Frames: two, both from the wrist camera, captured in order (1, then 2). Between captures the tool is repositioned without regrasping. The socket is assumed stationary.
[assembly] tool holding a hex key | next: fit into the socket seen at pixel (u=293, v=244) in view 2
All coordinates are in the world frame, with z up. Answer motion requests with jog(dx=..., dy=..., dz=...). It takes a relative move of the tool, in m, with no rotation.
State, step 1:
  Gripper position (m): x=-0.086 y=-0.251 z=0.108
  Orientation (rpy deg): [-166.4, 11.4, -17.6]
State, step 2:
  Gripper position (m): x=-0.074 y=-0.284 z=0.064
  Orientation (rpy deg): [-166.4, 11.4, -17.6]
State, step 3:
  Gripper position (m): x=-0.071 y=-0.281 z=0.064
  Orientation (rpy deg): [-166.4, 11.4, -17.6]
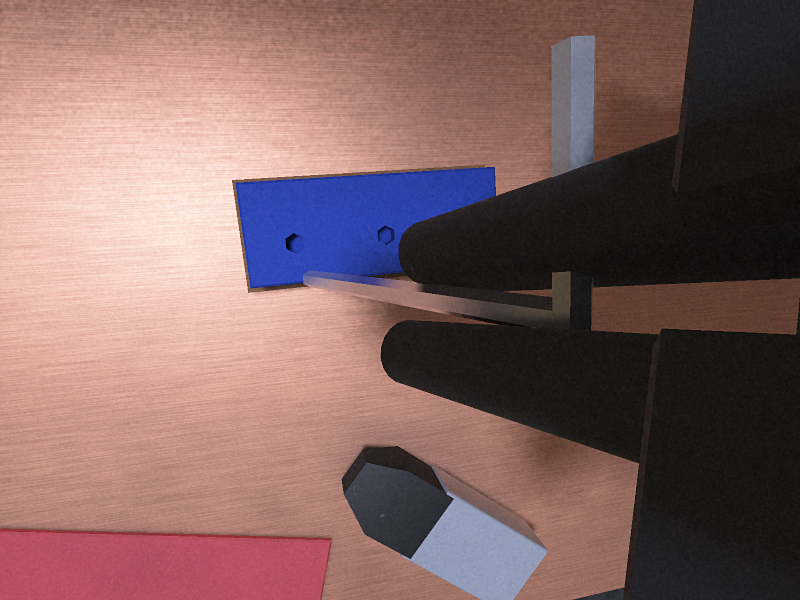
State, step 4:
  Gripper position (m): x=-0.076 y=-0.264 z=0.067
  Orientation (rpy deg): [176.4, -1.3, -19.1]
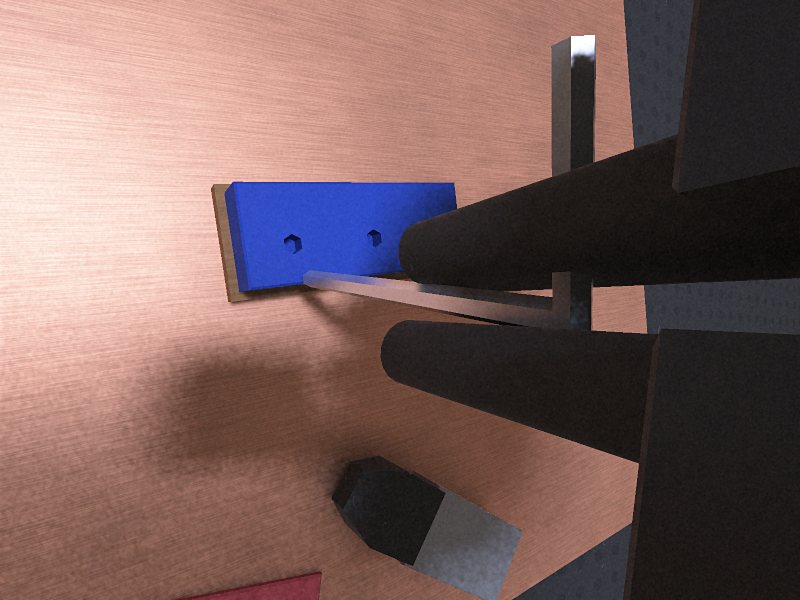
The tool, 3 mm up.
jog(dx=0.000, dy=0.000, dz=0.003)
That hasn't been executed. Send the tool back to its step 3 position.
jog(dx=0.005, dy=-0.017, dz=-0.003)
